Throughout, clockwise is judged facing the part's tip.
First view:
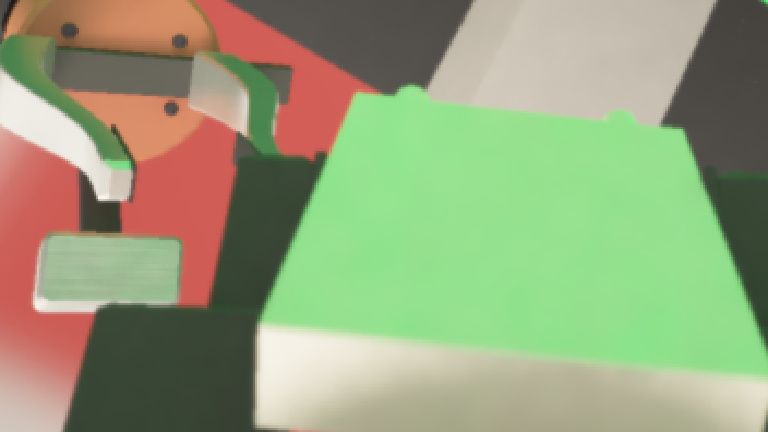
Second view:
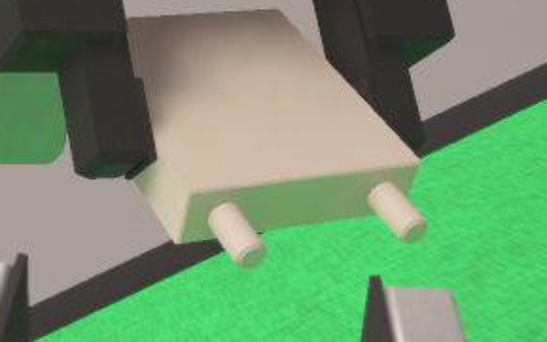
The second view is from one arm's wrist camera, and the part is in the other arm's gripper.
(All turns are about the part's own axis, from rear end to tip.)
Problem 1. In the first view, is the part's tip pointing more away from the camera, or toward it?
away
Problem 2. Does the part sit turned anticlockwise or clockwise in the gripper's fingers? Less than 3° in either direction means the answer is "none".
anticlockwise
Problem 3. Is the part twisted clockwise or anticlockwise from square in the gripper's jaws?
anticlockwise
